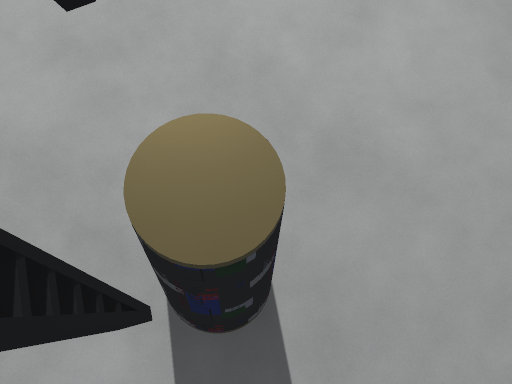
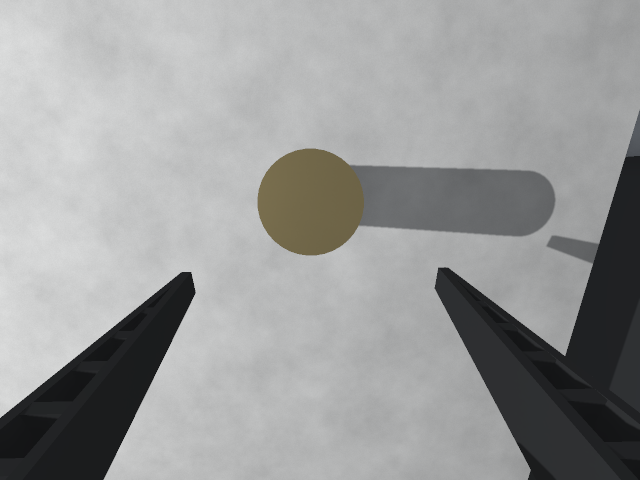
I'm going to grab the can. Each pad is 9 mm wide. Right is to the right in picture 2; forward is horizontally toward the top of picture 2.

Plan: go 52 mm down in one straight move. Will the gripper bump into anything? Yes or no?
No
